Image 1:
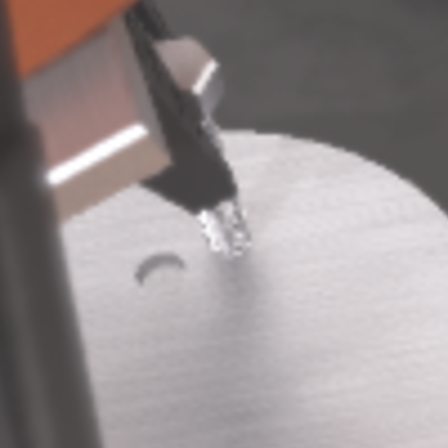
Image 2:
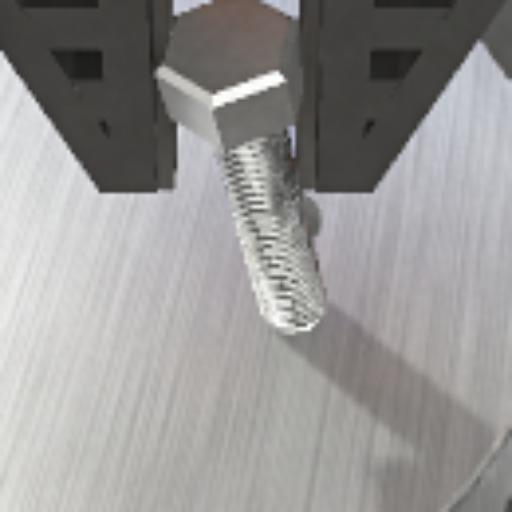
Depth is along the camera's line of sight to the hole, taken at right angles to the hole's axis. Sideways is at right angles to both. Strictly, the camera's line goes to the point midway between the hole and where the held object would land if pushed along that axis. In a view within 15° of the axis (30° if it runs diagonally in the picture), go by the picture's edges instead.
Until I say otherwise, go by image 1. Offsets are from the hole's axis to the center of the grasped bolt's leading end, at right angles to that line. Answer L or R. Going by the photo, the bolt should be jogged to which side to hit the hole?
L

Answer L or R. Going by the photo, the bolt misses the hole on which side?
R

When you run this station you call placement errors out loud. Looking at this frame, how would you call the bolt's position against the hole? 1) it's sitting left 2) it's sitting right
2

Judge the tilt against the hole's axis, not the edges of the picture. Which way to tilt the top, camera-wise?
Away from the camera.
